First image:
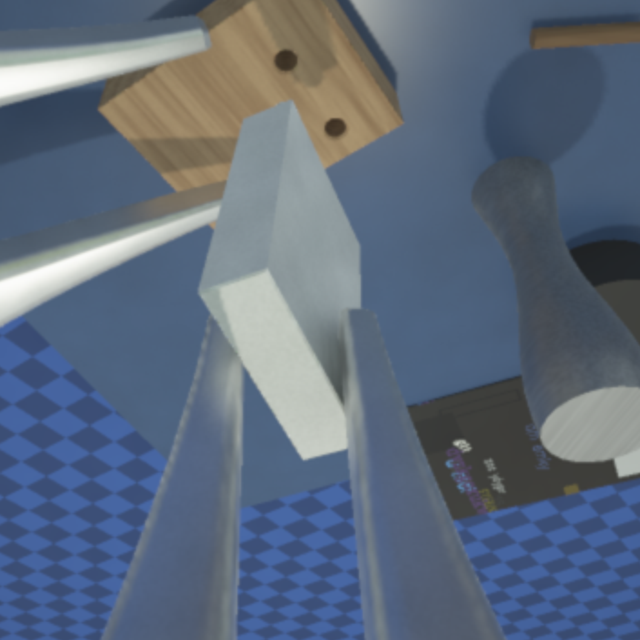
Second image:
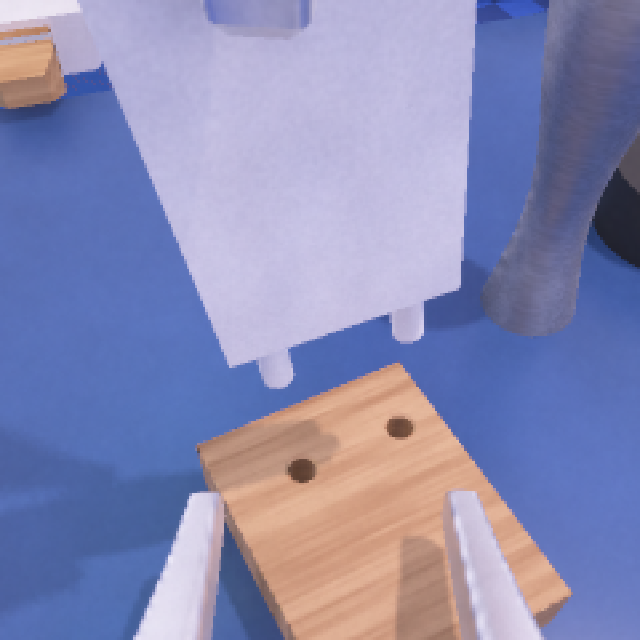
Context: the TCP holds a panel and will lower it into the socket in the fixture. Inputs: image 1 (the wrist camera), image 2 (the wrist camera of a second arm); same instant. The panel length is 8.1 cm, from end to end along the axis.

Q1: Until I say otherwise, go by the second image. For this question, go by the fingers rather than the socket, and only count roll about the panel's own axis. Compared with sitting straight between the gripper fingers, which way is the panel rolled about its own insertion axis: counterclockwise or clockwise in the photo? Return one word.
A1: counterclockwise

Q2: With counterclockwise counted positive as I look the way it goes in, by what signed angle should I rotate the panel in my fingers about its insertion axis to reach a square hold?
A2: -25°

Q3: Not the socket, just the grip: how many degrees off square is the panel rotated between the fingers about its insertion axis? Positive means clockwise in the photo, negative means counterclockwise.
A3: -25°

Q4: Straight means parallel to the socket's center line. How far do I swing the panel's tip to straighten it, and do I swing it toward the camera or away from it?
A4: 4°, toward the camera

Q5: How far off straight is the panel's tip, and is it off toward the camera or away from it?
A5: 4°, away from the camera

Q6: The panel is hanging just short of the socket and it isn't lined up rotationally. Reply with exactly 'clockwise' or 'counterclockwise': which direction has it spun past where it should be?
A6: clockwise

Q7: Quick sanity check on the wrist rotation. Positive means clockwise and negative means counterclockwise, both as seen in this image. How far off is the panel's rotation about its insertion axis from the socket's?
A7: 10°

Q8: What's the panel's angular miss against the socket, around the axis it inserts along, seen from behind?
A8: 10 degrees clockwise

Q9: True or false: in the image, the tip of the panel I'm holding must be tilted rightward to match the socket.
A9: False

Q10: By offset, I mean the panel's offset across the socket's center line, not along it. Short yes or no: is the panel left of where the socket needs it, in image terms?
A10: Yes

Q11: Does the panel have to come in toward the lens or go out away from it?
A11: out

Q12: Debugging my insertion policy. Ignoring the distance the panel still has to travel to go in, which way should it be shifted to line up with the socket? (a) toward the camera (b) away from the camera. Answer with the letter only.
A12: b
